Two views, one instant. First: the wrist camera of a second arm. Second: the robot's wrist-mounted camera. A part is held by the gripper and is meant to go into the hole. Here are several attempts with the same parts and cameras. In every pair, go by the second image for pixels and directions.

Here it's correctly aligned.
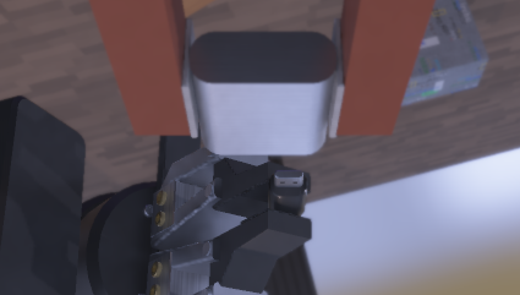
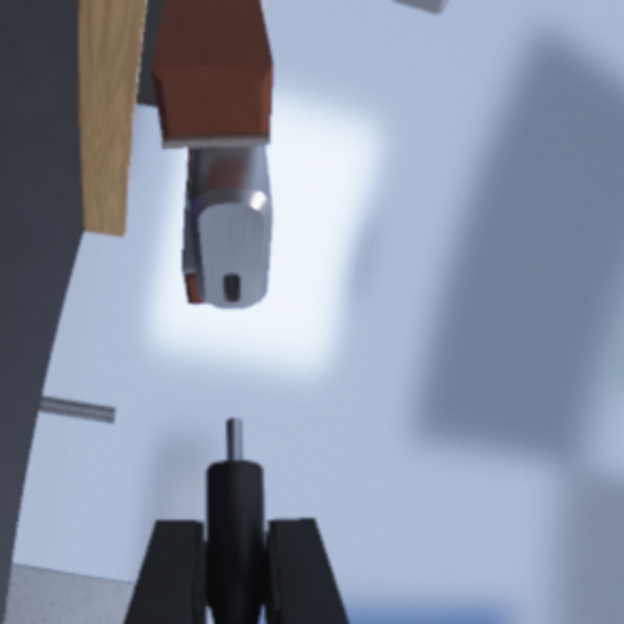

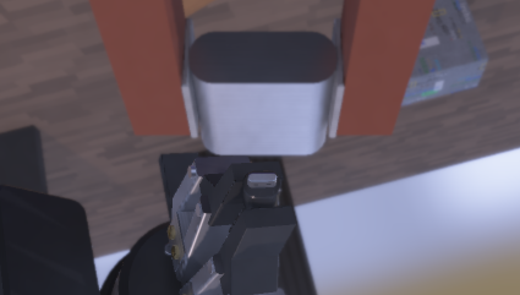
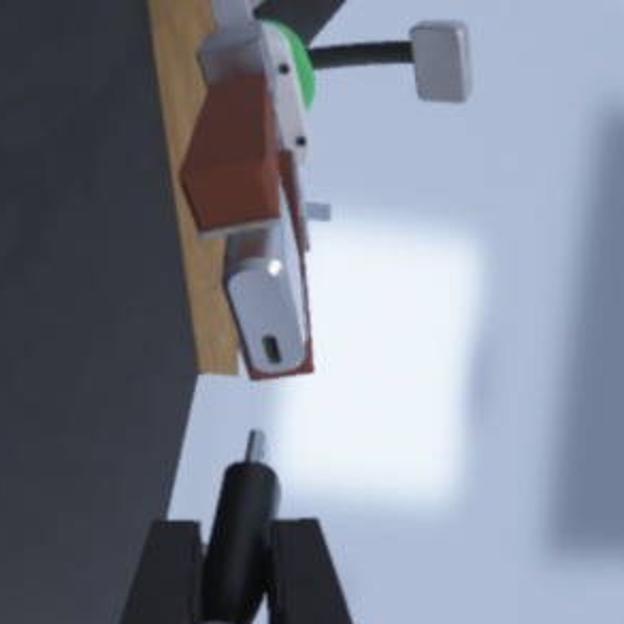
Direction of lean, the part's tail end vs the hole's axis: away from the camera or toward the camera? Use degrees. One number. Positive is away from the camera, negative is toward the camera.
0.0

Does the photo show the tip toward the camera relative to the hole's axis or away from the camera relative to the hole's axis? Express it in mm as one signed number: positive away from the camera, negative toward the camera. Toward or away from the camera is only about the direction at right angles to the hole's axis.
-7.3

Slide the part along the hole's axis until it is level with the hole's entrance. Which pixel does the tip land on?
(263, 324)

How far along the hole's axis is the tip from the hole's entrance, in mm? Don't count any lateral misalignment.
29.1 mm

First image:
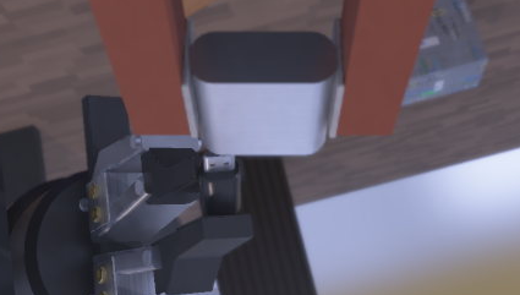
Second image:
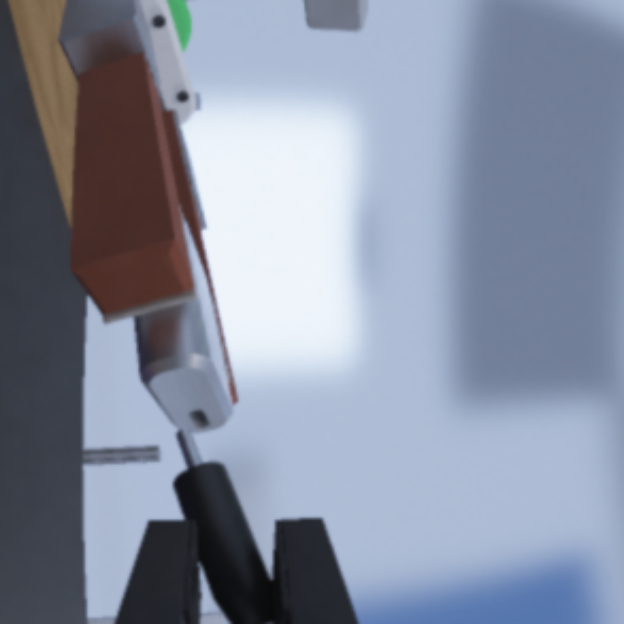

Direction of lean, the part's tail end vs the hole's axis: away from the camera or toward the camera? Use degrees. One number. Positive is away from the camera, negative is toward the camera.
-2.9

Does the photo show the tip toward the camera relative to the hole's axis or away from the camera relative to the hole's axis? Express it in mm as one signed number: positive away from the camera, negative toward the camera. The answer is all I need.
-18.9

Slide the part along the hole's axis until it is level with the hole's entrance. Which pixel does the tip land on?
(175, 375)

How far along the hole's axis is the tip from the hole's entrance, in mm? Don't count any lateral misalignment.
11.7 mm
